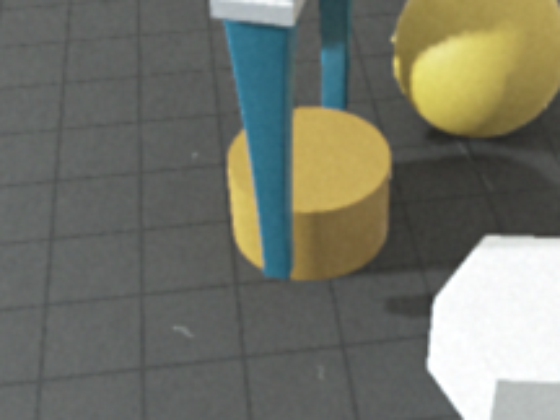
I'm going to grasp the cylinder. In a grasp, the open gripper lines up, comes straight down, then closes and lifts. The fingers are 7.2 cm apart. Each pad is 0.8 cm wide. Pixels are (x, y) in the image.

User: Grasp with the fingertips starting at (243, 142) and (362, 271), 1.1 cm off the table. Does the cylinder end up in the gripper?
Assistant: Yes.
